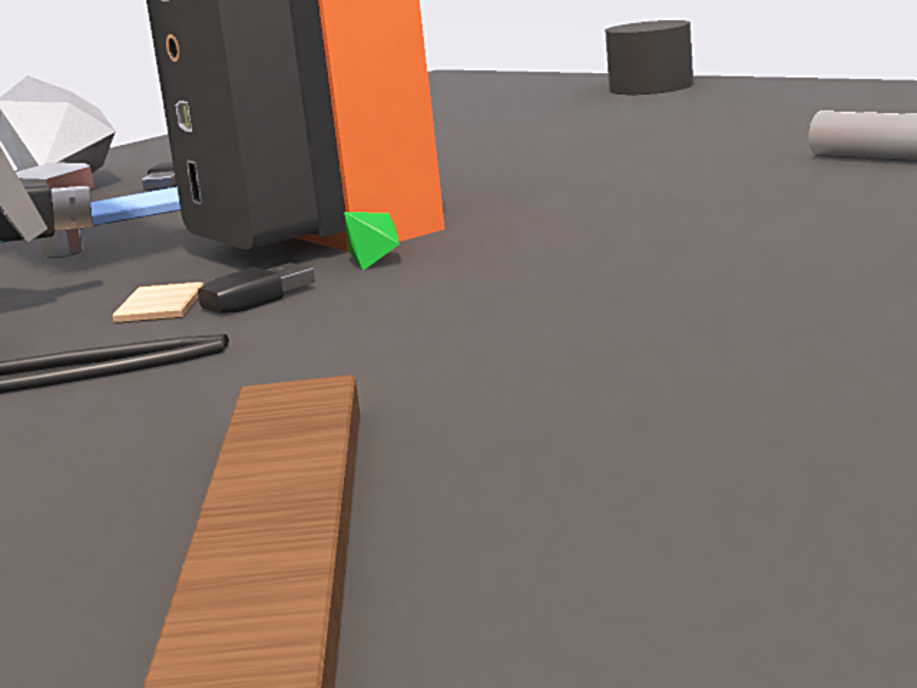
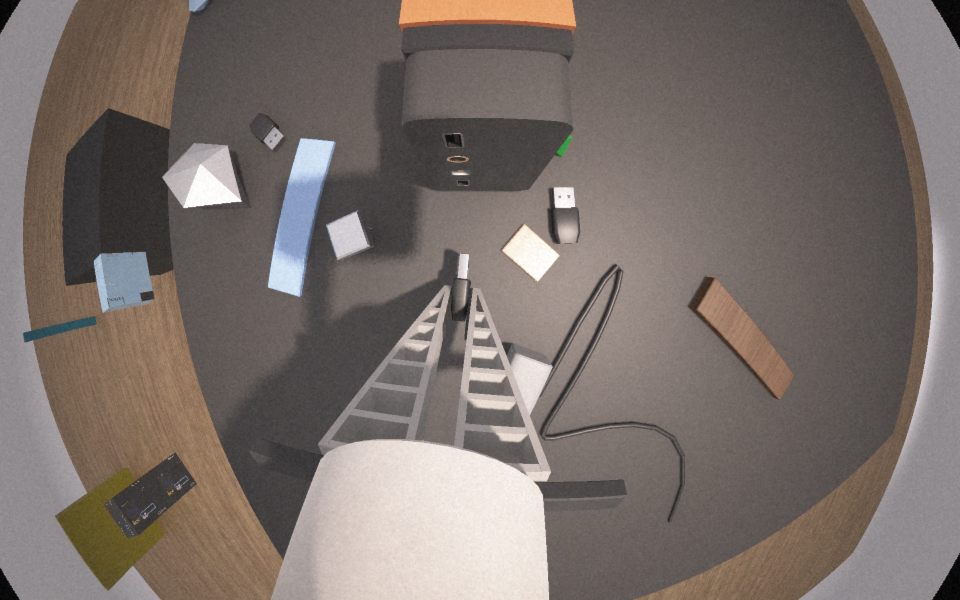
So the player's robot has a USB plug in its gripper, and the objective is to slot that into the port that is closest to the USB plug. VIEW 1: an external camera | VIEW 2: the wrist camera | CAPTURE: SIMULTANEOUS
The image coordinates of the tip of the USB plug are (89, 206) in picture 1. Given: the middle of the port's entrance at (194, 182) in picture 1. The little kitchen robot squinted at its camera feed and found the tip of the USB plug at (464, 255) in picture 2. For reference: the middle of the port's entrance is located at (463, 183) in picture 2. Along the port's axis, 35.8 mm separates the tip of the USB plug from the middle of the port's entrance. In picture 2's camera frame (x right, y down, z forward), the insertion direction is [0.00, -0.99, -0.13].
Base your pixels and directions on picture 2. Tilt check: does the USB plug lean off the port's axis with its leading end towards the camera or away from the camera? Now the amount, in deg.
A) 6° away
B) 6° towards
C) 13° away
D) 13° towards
A
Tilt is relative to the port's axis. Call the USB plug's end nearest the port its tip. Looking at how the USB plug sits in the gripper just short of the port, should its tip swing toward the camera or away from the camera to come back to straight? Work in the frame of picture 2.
Its tip should swing 6° toward the camera.
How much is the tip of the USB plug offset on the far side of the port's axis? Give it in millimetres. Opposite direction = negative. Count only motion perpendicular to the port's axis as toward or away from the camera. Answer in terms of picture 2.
0
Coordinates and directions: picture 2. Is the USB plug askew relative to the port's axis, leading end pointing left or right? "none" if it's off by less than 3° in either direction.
right
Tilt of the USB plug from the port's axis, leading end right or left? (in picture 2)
right
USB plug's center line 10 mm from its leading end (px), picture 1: (56, 209)
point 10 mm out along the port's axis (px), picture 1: (165, 188)
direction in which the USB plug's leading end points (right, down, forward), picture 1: [0.85, -0.14, 0.50]
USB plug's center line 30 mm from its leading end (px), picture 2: (459, 316)
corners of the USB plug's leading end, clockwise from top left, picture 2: (459, 253), (469, 253), (469, 256), (460, 256)
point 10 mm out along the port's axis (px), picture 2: (462, 202)
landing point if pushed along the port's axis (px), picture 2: (465, 183)
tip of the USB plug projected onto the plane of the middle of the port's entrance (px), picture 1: (195, 182)
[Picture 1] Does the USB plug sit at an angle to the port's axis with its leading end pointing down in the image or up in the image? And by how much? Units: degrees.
down, 7°
